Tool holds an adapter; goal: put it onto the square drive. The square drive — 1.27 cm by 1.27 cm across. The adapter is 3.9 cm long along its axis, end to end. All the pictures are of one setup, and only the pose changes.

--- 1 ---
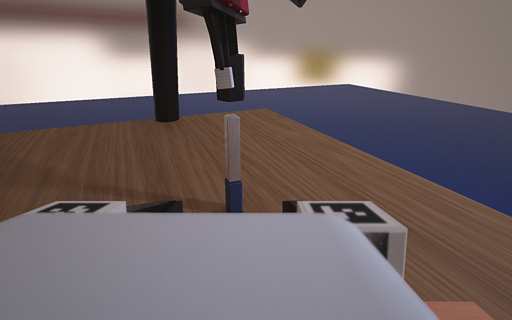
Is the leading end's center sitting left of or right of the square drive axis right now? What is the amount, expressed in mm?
0.0 mm
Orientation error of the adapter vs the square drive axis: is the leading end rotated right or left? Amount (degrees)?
1 degree right
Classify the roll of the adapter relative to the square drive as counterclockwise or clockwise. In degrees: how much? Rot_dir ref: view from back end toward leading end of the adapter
35 degrees counterclockwise

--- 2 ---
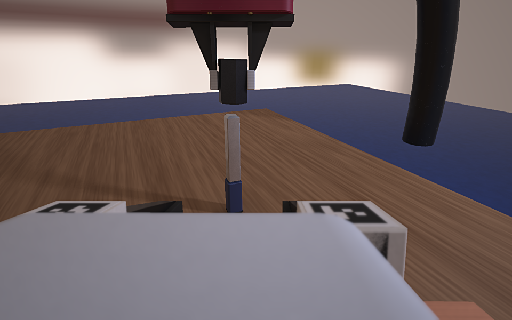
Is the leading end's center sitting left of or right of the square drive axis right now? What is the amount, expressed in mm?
1.3 mm right
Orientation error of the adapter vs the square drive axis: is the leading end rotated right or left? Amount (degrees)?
1 degree left
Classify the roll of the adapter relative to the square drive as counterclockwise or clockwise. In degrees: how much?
4 degrees clockwise
